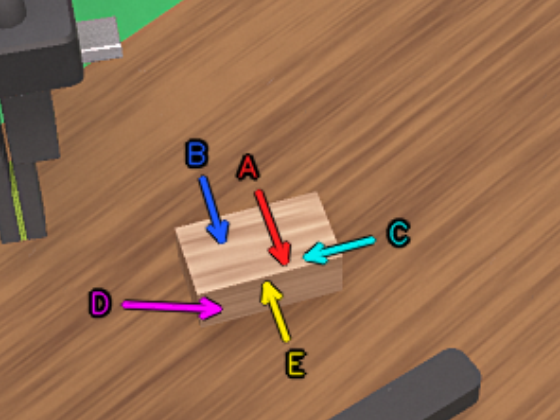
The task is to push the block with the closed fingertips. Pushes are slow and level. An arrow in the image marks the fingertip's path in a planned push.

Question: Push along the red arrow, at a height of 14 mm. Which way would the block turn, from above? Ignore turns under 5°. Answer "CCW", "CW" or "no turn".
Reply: CW
